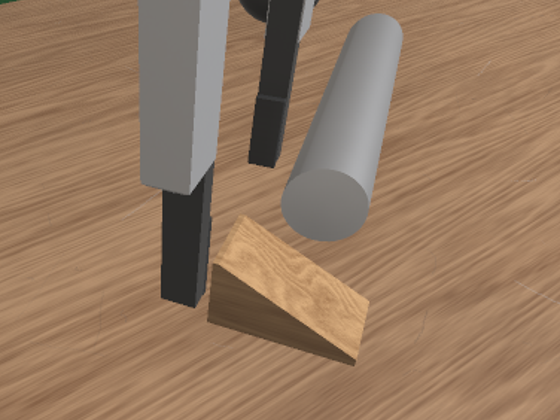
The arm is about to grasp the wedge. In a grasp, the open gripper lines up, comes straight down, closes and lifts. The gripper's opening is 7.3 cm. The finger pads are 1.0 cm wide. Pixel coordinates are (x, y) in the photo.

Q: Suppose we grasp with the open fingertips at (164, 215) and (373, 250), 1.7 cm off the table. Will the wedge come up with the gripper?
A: No
